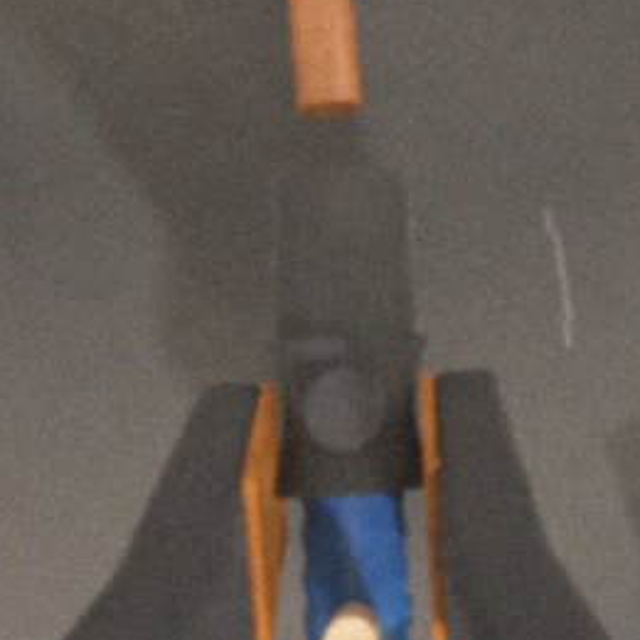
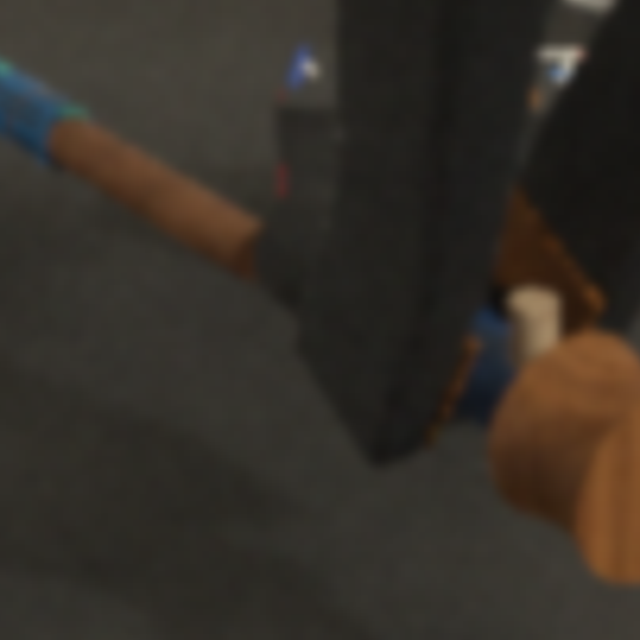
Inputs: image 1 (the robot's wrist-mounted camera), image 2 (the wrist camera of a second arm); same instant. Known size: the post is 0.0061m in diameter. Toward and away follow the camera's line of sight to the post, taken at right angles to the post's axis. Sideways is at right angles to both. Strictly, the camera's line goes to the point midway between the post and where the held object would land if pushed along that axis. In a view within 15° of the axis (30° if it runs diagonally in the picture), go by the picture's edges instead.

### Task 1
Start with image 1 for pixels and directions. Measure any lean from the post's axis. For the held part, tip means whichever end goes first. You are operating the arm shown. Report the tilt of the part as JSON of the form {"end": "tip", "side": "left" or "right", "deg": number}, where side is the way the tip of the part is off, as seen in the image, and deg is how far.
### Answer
{"end": "tip", "side": "right", "deg": 3.3}
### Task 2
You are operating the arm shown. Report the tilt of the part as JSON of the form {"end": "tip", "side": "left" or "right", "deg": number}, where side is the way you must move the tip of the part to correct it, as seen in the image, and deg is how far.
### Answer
{"end": "tip", "side": "left", "deg": 3.3}
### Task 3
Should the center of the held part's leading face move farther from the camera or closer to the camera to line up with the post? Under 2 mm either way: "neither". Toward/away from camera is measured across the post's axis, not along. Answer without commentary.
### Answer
Farther
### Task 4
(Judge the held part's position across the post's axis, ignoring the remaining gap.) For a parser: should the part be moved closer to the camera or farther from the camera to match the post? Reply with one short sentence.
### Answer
It should be moved farther from the camera.
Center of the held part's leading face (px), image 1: (341, 175)
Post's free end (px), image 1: (330, 108)
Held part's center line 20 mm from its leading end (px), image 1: (349, 400)
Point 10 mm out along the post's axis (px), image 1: (339, 212)
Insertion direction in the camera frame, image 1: [-0.12, -0.96, 0.24]
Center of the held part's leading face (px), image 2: (303, 244)
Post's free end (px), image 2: (259, 255)
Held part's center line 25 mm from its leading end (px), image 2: (447, 343)
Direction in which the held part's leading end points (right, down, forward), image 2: [-0.49, -0.25, 0.84]
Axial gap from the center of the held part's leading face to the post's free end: 7.3 mm
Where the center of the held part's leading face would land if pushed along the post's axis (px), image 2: (262, 220)
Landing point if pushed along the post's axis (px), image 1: (334, 98)
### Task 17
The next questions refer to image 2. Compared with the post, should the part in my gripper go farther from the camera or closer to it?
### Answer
It should go farther from the camera.
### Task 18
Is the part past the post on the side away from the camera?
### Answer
No
